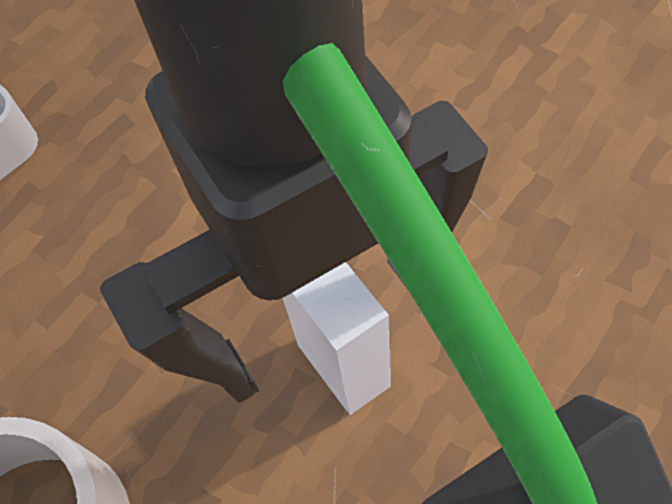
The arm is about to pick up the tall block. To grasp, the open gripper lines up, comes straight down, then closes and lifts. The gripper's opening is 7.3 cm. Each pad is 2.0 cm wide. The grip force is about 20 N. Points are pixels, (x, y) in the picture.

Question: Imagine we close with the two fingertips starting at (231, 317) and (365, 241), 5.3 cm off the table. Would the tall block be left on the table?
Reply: No.
